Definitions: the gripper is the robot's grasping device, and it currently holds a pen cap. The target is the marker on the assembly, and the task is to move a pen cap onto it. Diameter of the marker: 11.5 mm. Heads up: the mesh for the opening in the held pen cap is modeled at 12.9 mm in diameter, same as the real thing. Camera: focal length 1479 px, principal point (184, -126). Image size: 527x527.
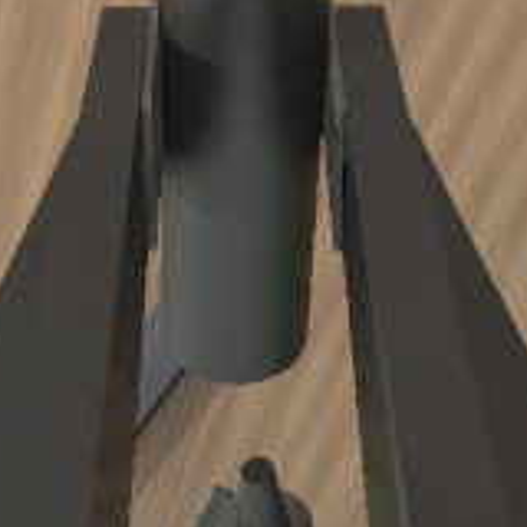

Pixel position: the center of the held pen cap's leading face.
(233, 329)
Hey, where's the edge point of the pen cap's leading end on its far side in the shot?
(228, 277)
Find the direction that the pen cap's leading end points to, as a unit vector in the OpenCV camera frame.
[-0.01, 0.88, 0.47]
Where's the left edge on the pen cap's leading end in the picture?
(160, 331)
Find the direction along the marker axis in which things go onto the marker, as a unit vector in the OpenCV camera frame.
[0.09, 0.88, 0.46]
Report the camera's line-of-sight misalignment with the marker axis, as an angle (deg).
41
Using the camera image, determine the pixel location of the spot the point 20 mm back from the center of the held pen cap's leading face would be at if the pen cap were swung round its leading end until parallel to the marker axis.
(217, 171)
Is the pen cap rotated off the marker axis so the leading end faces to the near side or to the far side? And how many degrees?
1° to the far side
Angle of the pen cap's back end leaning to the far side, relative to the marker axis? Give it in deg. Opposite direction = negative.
-1
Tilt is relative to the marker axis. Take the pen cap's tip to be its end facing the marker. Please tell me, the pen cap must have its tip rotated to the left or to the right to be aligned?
To the right.
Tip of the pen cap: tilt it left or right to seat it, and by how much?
Right by 6°
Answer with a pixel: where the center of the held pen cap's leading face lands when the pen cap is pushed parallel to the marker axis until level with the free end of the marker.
(245, 438)
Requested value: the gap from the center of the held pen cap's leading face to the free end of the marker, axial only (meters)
0.0154
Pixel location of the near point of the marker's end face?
(259, 484)
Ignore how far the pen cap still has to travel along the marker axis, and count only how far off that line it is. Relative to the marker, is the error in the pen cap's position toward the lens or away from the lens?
Away from the lens
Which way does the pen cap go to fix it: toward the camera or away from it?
Toward the camera, 4.2 mm.
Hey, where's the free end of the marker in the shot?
(257, 470)
